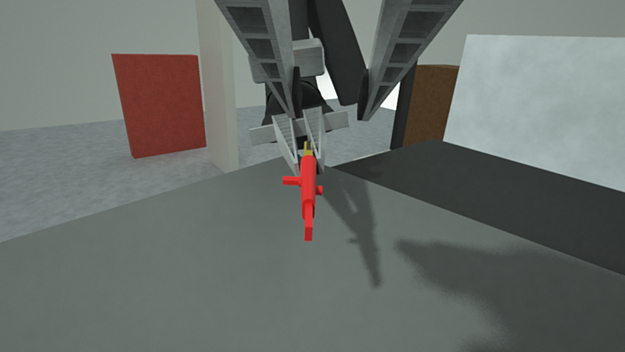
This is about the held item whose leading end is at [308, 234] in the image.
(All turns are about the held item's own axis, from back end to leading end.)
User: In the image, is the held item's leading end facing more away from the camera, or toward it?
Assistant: Toward

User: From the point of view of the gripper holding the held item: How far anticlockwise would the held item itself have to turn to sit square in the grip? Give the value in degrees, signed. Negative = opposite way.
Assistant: -12.5
